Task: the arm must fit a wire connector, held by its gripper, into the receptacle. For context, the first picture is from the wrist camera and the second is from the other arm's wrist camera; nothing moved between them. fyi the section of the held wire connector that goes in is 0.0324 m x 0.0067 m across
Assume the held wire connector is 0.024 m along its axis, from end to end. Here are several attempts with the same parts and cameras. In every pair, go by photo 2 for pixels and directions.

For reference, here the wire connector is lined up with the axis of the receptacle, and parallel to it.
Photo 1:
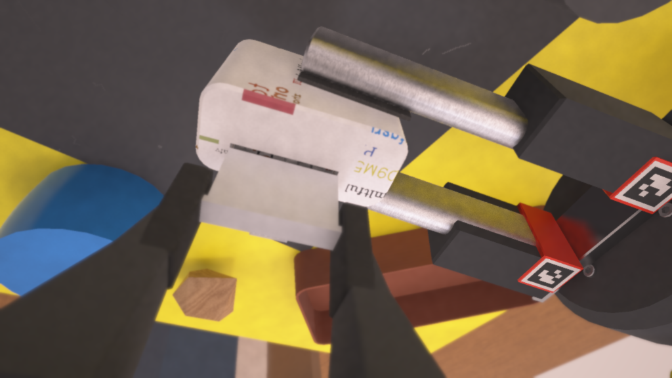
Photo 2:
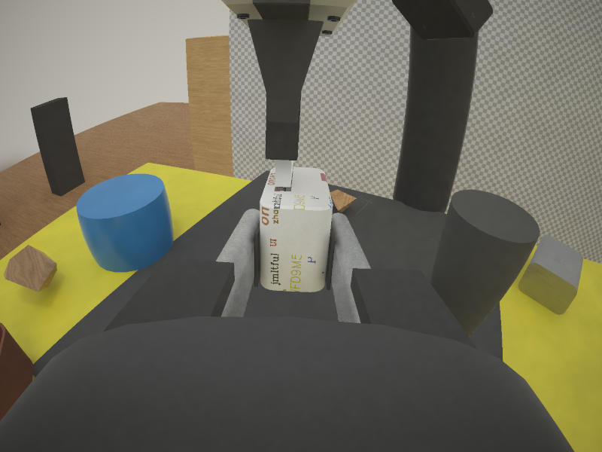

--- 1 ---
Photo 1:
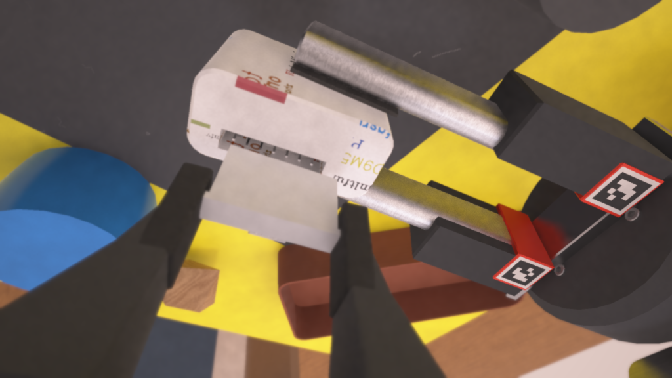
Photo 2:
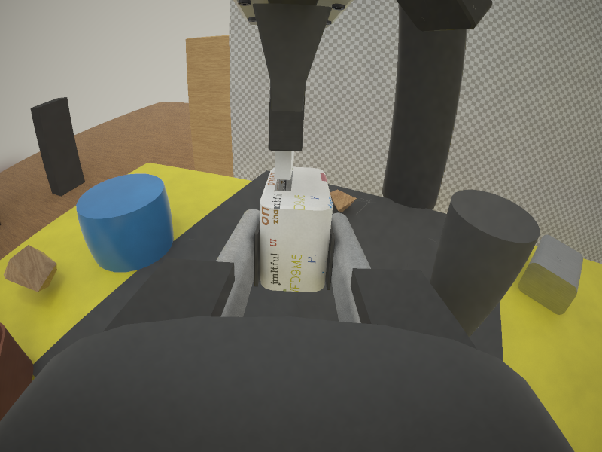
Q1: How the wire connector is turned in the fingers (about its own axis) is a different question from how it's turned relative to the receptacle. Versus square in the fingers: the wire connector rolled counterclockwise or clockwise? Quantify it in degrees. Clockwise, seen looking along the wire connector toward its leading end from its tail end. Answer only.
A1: 4° clockwise
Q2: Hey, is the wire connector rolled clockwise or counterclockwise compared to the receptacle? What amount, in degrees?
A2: 1° clockwise
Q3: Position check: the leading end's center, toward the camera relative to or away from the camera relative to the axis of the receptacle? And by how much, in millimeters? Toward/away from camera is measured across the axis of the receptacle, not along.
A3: 4.0 mm toward
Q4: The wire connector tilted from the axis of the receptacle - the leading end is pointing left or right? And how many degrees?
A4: 0°
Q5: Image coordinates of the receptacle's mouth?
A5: (284, 179)

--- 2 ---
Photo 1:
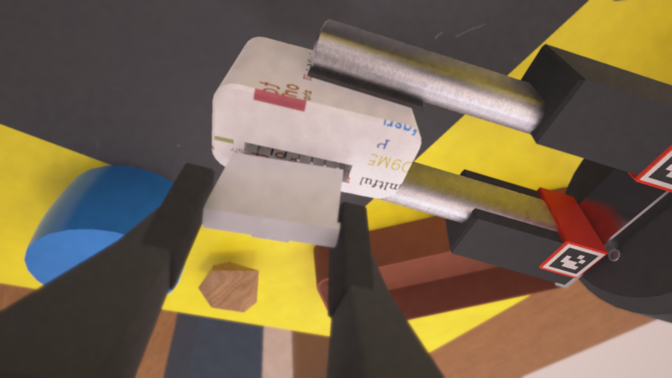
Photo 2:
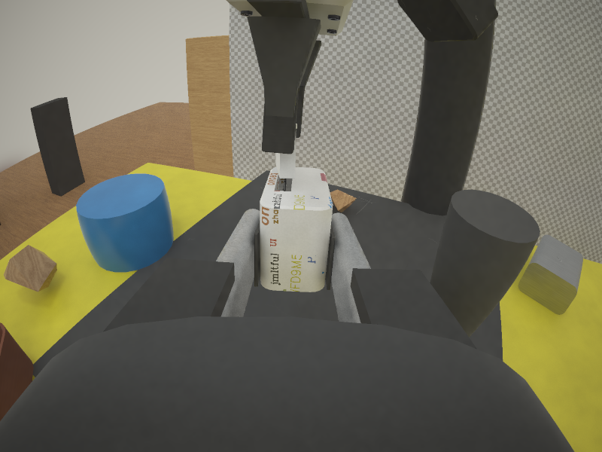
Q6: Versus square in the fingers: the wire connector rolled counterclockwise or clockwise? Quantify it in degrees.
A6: 11° counterclockwise
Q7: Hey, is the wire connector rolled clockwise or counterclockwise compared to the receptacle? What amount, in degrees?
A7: 7° counterclockwise
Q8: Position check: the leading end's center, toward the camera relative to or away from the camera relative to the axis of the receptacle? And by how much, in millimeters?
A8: 2.5 mm away
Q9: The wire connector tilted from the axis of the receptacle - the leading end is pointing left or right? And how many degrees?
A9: 1° right
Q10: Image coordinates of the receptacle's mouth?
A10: (284, 179)
